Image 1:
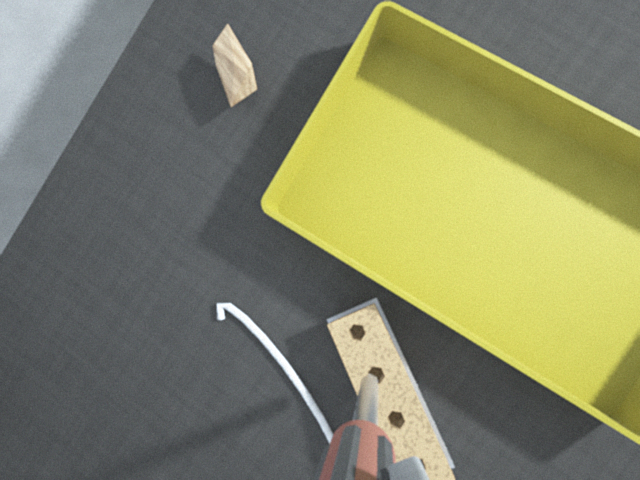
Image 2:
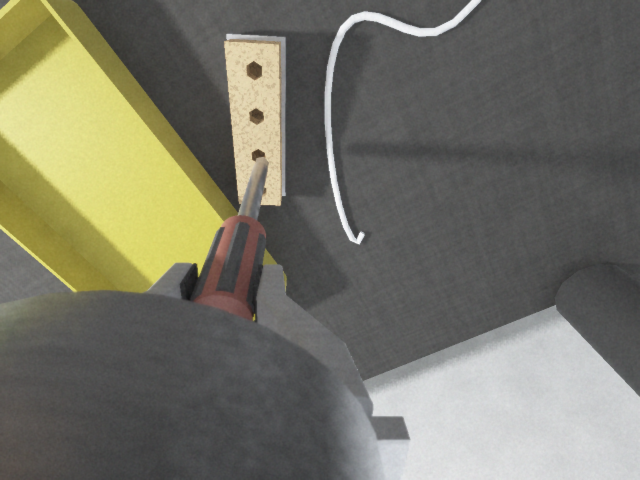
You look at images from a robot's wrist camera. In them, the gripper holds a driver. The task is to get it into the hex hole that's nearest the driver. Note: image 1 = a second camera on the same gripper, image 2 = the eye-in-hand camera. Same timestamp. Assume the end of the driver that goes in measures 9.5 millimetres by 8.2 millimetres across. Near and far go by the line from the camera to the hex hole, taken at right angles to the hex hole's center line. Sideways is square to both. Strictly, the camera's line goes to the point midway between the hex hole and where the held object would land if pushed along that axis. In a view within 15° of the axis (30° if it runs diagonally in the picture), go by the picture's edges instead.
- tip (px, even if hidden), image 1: (369, 382)
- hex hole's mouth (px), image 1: (376, 375)
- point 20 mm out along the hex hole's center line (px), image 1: (375, 384)
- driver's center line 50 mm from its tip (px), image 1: (366, 415)
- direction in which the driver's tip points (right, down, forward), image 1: [0.17, 0.12, 0.98]
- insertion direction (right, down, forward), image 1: [0.17, 0.13, 0.98]
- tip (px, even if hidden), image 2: (262, 163)
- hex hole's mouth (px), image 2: (258, 156)
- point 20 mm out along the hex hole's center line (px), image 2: (254, 168)
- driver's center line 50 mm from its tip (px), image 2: (252, 199)
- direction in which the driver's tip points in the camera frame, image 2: [-0.03, -0.58, 0.82]
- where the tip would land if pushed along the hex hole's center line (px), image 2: (263, 157)
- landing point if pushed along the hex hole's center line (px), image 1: (370, 377)
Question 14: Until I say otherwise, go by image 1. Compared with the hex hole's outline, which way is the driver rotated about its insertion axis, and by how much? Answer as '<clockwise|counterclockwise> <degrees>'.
clockwise 18
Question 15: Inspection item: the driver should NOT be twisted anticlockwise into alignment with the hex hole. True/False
False
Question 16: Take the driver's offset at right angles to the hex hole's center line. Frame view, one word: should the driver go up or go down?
up
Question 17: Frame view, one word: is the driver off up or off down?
down
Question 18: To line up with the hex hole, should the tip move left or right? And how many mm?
right, 3.3 mm
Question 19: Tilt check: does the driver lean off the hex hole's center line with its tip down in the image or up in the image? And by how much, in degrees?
0°
